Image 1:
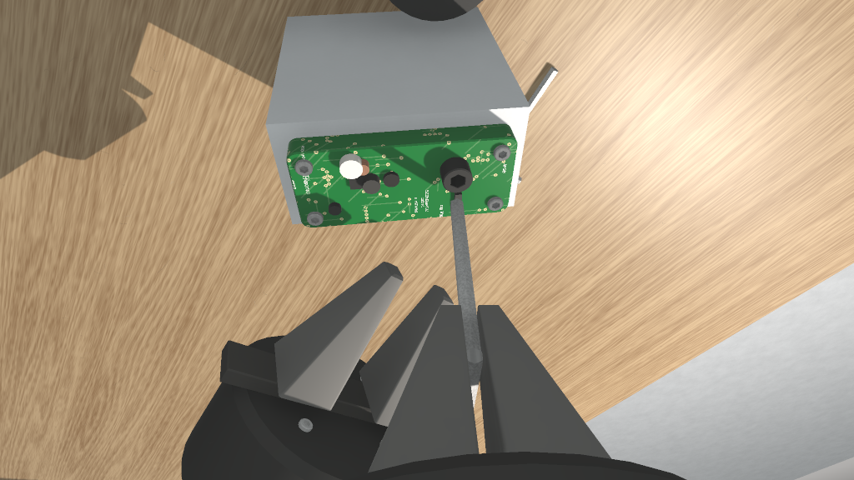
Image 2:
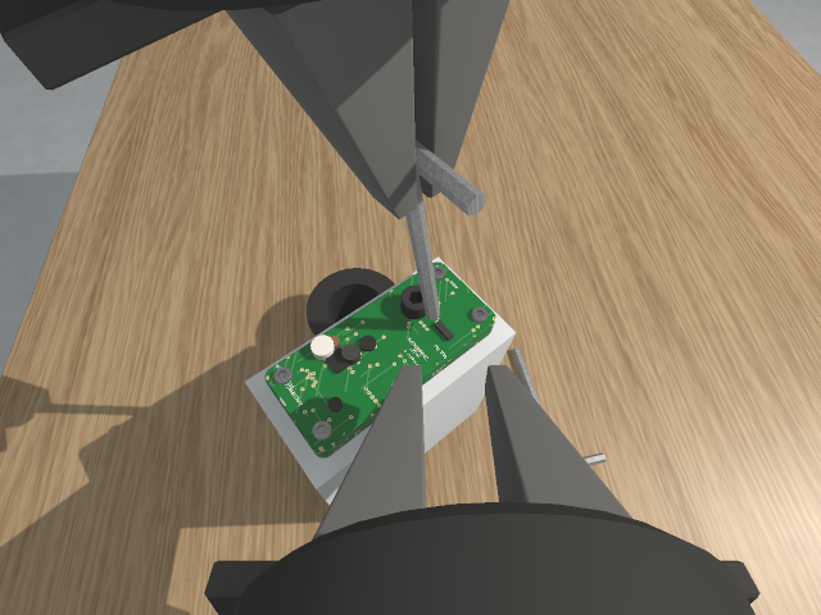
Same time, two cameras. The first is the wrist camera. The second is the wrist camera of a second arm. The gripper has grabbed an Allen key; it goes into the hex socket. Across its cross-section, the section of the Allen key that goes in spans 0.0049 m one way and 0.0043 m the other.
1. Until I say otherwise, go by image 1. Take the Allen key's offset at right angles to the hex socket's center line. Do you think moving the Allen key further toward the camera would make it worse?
No
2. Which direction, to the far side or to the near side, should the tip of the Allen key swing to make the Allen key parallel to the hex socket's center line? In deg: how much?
9° to the near side
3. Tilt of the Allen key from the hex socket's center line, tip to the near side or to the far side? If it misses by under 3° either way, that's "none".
far side
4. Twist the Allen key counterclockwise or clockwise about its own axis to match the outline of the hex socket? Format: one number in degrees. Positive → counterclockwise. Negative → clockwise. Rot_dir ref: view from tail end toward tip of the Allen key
4
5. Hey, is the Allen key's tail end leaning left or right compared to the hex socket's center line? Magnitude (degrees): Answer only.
4° left
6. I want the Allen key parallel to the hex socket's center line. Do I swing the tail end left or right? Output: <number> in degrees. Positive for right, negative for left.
4
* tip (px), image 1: (456, 203)
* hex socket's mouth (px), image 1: (457, 181)
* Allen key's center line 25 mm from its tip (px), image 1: (461, 247)
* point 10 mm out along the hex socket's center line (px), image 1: (462, 200)
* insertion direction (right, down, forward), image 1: [-0.11, -0.71, 0.70]
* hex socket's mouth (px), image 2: (415, 297)
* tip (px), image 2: (433, 315)
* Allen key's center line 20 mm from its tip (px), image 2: (427, 281)
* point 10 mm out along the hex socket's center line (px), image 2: (417, 281)
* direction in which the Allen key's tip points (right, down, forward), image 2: [0.13, 0.54, 0.83]
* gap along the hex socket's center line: 0.5 mm
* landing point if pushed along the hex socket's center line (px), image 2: (433, 315)
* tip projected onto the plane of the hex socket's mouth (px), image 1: (456, 202)
